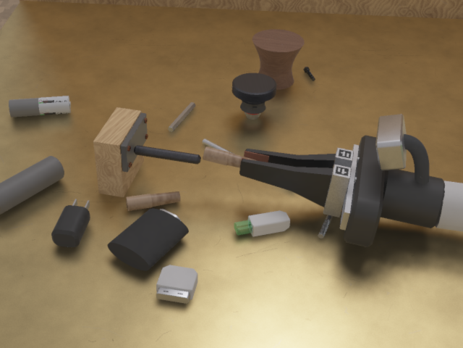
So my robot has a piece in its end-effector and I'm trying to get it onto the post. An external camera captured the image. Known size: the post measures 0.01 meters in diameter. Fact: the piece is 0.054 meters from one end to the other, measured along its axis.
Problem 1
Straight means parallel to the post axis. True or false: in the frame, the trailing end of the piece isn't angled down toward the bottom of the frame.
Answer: False

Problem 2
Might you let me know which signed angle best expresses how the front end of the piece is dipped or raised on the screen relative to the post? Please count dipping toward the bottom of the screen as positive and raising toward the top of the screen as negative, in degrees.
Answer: -5.0°

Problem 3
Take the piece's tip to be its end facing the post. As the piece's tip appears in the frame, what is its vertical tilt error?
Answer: Tip tilted up

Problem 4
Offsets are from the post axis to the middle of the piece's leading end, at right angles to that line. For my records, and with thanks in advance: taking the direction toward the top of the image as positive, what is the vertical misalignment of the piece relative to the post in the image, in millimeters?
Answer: +7.3 mm

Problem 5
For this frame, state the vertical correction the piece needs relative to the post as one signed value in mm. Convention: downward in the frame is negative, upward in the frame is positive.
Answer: -7.3 mm
